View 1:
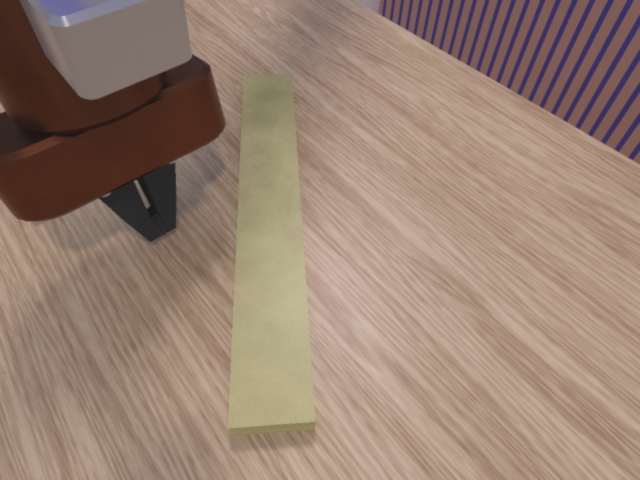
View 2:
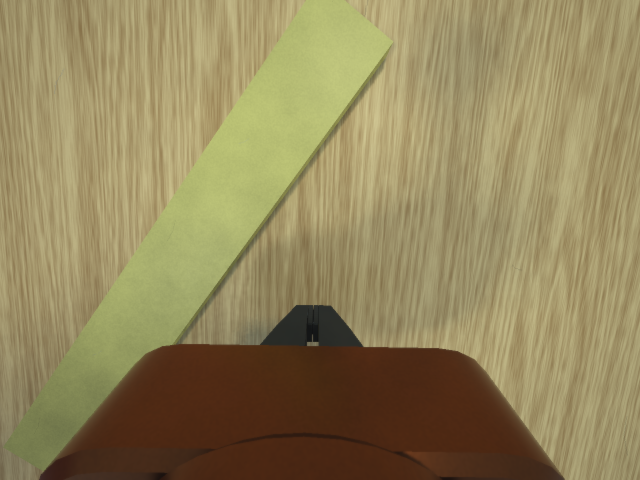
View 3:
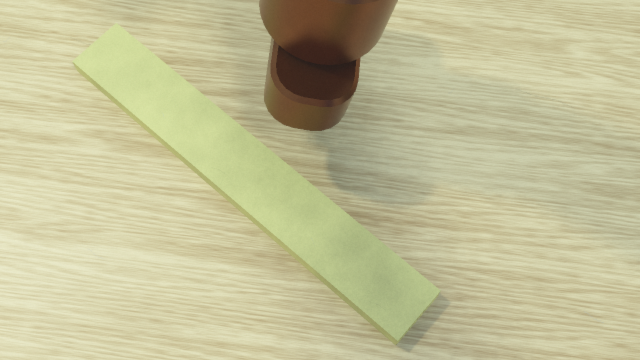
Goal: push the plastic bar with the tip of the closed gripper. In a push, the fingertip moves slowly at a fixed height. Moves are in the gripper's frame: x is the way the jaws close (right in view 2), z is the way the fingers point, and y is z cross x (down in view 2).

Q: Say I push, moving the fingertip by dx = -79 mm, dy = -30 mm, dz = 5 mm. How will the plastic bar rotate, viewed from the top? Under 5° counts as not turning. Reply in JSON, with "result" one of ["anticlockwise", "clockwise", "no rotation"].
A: {"result": "no rotation"}

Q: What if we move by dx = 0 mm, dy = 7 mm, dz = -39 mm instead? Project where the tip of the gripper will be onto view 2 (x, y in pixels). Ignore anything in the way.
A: [310, 392]

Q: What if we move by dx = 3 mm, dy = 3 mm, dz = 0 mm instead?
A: [318, 319]

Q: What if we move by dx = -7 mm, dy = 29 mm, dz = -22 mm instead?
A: [295, 399]
